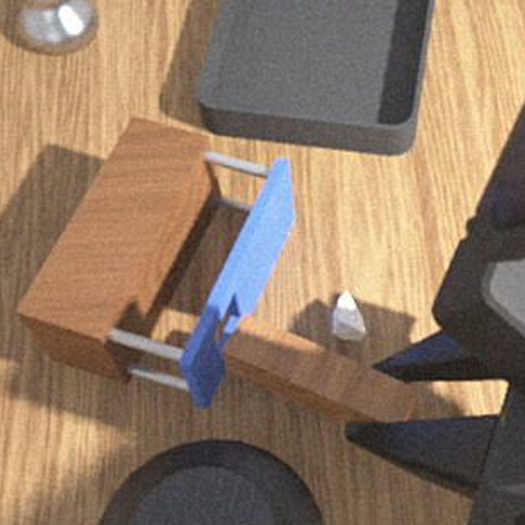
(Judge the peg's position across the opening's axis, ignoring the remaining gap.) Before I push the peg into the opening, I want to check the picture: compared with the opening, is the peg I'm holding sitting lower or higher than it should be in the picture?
lower
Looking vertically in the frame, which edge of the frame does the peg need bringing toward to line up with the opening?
The top edge
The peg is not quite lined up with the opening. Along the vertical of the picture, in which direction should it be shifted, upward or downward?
Upward
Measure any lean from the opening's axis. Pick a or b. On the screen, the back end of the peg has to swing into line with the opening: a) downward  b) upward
b
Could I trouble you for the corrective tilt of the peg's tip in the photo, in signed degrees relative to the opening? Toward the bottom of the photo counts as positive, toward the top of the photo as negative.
+6.4°
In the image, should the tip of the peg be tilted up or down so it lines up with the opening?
down
